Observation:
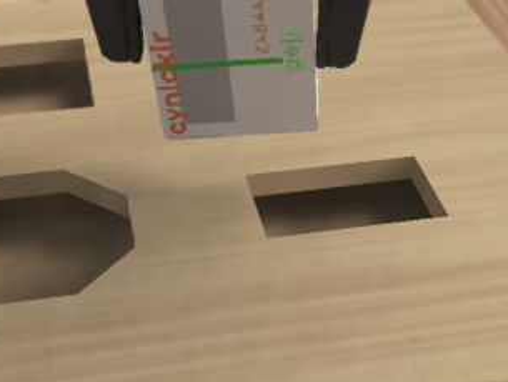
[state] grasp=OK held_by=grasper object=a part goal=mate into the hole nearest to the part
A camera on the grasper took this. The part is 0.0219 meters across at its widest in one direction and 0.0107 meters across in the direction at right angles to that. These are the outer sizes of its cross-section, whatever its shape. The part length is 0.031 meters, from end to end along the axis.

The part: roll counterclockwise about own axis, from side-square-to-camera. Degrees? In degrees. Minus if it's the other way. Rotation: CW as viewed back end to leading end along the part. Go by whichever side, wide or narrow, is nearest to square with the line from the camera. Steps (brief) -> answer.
Across its leading end, its midline runs from (174, 122) to (313, 114)
Square to the camera, that would run from (173, 126) to (313, 109)
So it's rolled about 7° clockwise
Final answer: -7
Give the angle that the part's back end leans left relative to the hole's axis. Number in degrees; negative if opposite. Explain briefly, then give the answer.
Leading end at (243, 118)
10 mm back along its center line: (235, 53)
If it were straight, that would be at (242, 52)
The difference has a component of 7.0 px left
At about 7.24 px/mm, that's 7.0 / 7.24 = 1.0 mm
Its back end leans asin(1.0 / 10) = 6° that way, so its leading end points right
Final answer: 6
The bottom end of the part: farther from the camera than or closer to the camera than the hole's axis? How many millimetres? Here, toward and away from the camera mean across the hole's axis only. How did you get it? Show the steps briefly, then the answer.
Leading end at (243, 118), hole at (344, 195)
Gap along the axis ≈ 11.5 mm
Pushed straight in, it lands at (244, 185)
Its miss has a component of 6.5 px farther from the camera
Scale that way ≈ 3.75 px/mm
Offset = 6.5 / 3.75 = 1.7 mm
Final answer: Farther, 1.7 mm
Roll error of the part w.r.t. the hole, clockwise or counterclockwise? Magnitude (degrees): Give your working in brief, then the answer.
Across its leading end, its midline runs from (174, 122) to (313, 114)
Matched to the hole, that would run from (174, 131) to (311, 105)
So it's rolled about 14° clockwise
Final answer: Clockwise, 14°
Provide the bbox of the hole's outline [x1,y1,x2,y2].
[245, 156, 449, 238]
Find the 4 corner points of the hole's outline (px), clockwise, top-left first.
(245, 175), (414, 156), (449, 216), (267, 238)
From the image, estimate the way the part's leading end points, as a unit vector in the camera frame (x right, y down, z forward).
[0.09, 0.67, 0.74]
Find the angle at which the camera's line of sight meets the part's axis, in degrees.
60°
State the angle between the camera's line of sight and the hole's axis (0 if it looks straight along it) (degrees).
56°
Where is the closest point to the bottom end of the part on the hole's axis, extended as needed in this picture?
(350, 127)
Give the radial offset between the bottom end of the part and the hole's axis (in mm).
15.6 mm
